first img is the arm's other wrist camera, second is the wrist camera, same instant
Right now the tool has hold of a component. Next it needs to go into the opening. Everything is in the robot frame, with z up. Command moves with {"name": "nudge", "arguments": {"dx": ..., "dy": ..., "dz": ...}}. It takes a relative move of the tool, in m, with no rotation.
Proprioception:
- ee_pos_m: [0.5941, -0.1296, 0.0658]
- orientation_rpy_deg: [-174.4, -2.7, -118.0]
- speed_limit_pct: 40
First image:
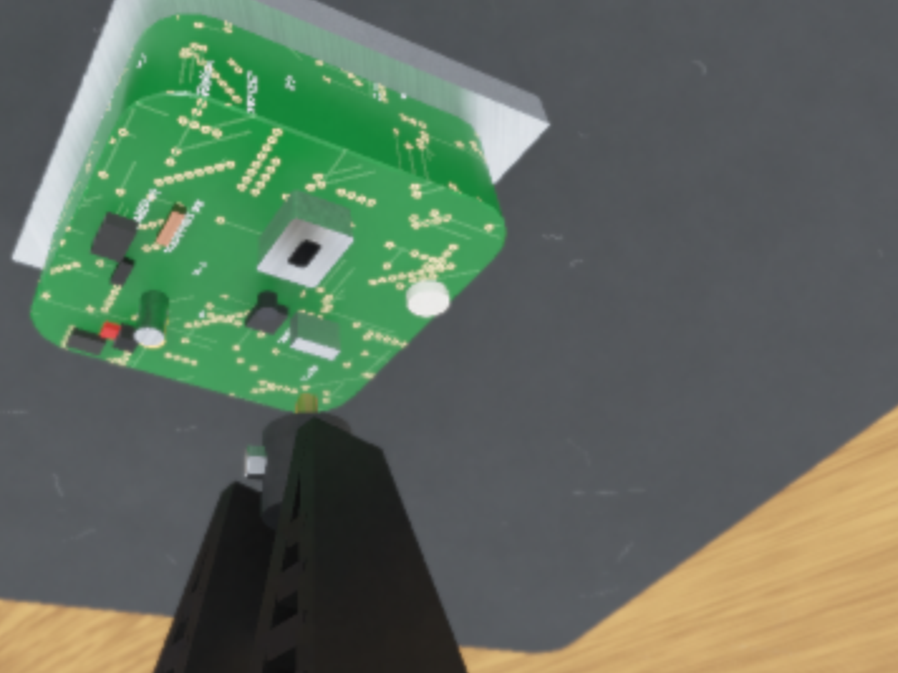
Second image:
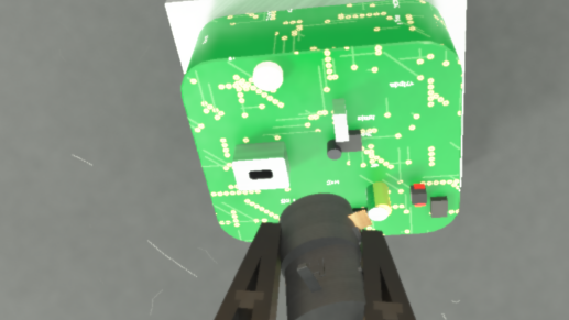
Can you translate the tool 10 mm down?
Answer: {"name": "nudge", "arguments": {"dx": 0.0000, "dy": 0.0000, "dz": -0.0100}}
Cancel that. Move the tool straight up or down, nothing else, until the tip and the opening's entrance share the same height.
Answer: {"name": "nudge", "arguments": {"dx": 0.0000, "dy": 0.0000, "dz": -0.0168}}
